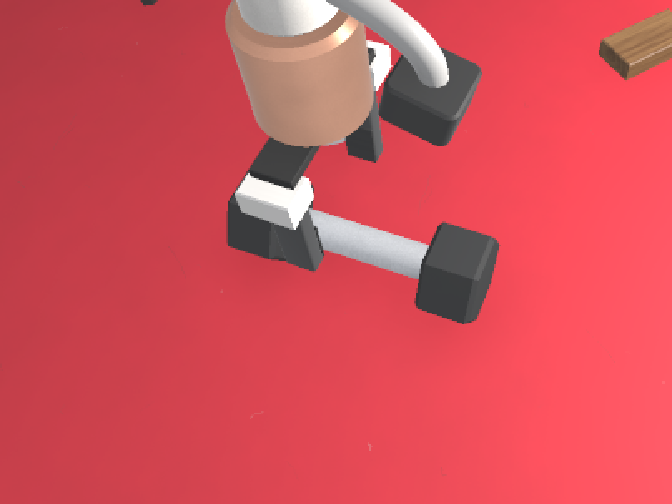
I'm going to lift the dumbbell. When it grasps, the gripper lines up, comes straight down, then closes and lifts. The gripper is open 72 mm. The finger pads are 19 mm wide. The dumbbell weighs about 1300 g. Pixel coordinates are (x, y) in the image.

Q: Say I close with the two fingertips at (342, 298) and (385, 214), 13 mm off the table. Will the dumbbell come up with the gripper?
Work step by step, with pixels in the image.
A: Way in: clear.
The fingers overlap it by 28 mm from their tips.
Width at the pads: 23 mm
Once gripped, the pads press on it head-on.
Weight: about 1300 g
Center of mass: (361, 242), 1 mm horizontally from the middle of where it's gripped
The pads can hold that.
Answer: Yes.
